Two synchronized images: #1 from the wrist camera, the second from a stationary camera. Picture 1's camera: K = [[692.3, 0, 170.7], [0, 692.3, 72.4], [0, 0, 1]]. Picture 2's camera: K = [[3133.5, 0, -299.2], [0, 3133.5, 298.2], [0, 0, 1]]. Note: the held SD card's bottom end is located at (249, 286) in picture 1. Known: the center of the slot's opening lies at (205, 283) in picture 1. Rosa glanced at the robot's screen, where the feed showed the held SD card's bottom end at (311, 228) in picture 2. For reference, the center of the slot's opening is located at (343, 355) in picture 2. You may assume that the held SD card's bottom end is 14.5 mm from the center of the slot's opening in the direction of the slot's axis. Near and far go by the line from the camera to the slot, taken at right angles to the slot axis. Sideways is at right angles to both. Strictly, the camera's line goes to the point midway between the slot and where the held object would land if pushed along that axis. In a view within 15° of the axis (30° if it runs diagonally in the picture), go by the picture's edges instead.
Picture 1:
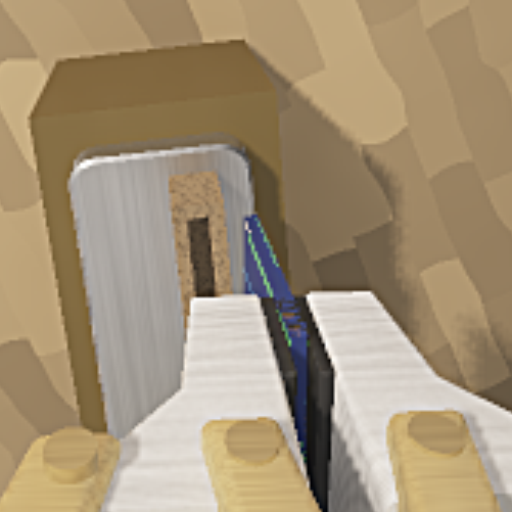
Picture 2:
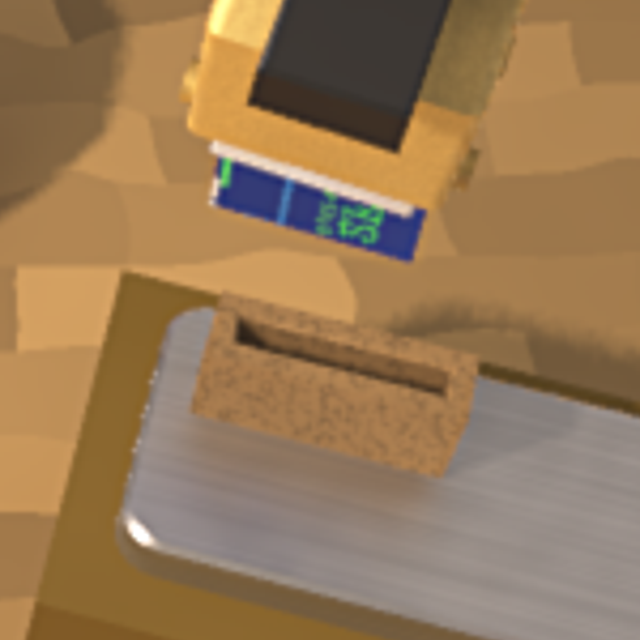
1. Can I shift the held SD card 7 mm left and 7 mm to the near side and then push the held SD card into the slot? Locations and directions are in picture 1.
No. That move goes the wrong way. Swing the held SD card's rear end 3° to the far side, pivoting on its leading end. Twist it 5° counterclockwise, as seen from its rear end. Move the held SD card 7 mm left and 7 mm to the far side. Then guide it straight in.
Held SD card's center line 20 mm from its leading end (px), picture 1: (275, 364)
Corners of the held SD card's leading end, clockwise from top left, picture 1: (243, 215), (256, 214), (255, 354), (242, 355)
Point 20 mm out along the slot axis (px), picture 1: (216, 357)
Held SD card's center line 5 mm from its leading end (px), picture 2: (317, 202)
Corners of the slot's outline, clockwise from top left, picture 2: (241, 315), (452, 370), (448, 395), (235, 340)
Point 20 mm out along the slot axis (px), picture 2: (379, 263)
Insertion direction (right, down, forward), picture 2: [-0.03, 0.53, 0.84]
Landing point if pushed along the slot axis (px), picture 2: (288, 294)
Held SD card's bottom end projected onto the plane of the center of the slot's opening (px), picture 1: (237, 240)
